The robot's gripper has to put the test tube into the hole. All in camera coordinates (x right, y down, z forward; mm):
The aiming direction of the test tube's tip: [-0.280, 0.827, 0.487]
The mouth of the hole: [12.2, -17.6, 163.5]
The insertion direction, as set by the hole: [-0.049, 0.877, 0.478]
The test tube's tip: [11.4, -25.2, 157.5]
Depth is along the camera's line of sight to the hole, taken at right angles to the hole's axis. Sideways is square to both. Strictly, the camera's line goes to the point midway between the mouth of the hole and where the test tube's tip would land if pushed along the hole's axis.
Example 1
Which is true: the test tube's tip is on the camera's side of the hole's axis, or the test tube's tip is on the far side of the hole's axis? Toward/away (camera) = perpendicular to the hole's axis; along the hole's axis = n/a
Camera's side
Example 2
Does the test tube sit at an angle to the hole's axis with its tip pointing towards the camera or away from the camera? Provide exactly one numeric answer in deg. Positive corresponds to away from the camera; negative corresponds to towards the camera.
+1
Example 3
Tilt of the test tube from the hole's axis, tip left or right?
Left
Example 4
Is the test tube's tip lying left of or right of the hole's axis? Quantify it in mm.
1.1 mm left
